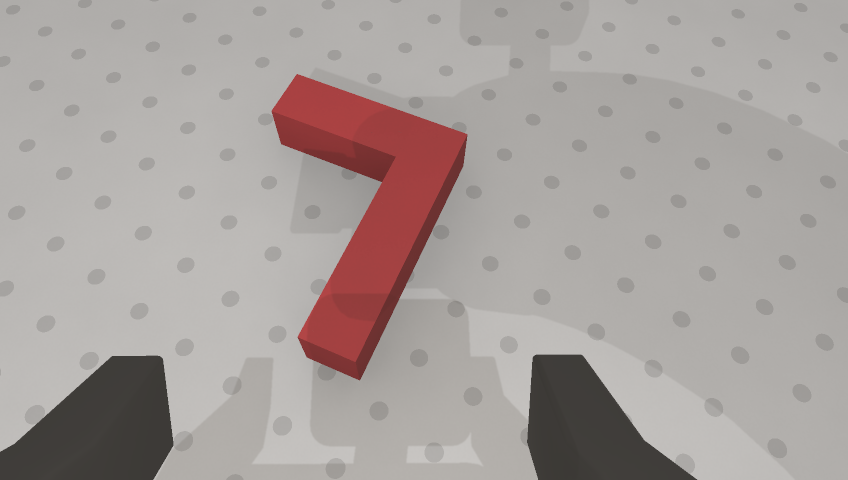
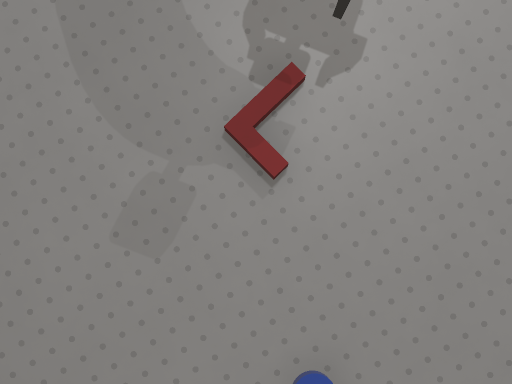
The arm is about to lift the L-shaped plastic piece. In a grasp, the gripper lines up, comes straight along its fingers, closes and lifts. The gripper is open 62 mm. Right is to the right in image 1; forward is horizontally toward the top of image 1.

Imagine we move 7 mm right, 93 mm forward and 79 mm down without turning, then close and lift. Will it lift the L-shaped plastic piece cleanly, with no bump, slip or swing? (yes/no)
no

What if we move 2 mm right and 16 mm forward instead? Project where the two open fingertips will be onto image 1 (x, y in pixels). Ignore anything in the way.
(198, 313) and (535, 312)

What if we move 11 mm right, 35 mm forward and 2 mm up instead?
(254, 219) and (571, 219)

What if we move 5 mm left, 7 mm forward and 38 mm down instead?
(209, 412) and (479, 411)
